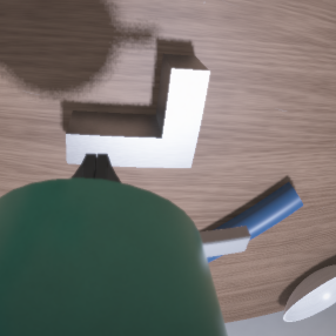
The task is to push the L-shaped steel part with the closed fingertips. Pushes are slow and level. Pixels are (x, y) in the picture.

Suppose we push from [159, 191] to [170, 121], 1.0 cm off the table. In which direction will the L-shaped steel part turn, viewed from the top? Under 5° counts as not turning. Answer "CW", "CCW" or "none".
CCW
